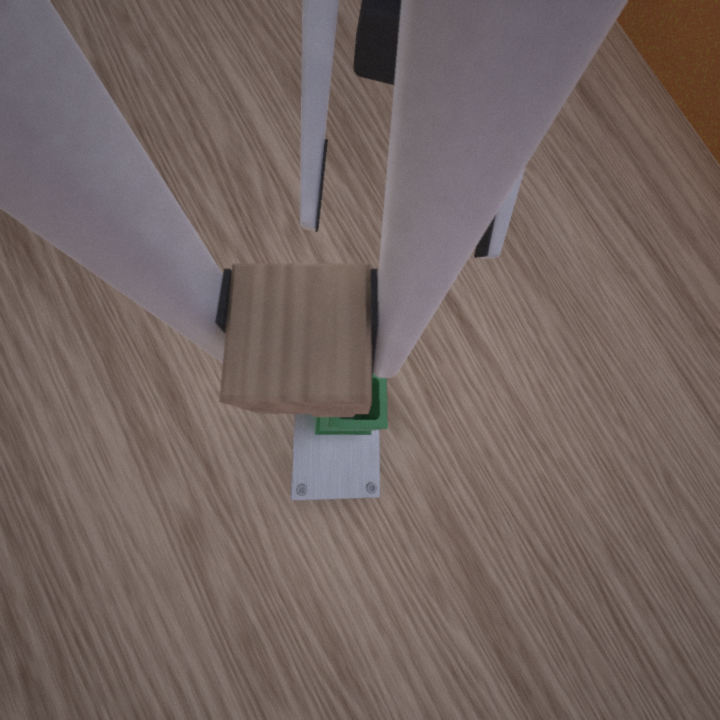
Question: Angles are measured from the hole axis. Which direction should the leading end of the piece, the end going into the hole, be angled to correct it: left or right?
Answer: left
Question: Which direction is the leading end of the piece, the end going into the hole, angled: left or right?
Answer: right
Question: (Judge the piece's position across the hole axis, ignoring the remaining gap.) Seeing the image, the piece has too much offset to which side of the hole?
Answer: The left
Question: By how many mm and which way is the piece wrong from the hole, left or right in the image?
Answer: 12.8 mm left
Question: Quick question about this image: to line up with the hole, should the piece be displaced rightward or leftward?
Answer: It should be displaced rightward.
